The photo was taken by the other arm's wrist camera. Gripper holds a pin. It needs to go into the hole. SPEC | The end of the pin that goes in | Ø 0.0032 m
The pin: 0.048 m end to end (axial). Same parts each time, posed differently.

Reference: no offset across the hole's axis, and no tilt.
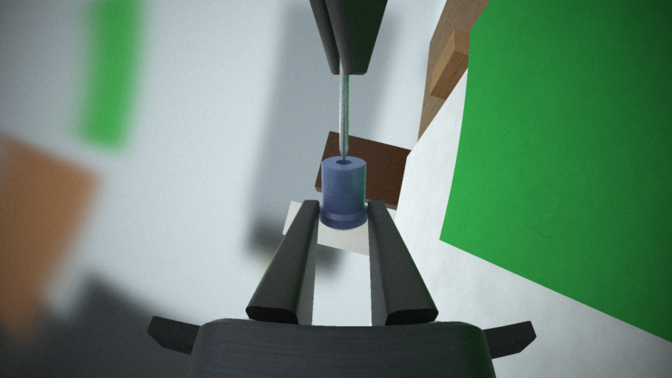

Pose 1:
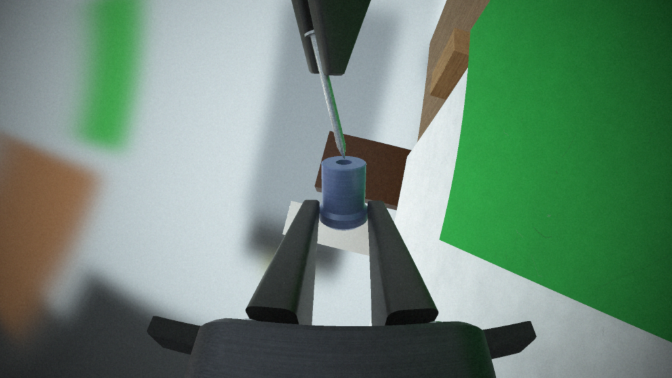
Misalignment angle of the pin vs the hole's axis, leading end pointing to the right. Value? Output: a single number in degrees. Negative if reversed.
13.4
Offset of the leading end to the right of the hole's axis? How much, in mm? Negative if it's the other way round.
0.2
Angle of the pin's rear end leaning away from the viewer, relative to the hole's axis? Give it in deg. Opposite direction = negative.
8.7
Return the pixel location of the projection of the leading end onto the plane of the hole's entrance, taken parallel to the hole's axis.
(344, 161)

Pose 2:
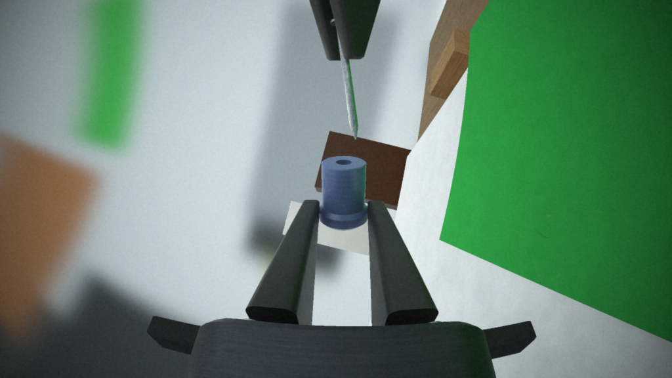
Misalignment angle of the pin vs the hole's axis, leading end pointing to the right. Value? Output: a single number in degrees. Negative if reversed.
7.8
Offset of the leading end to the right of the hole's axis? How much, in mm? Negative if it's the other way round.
4.2
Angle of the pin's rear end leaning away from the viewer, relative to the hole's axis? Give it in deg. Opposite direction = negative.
15.0
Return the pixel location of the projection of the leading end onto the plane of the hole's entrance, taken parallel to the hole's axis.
(355, 158)
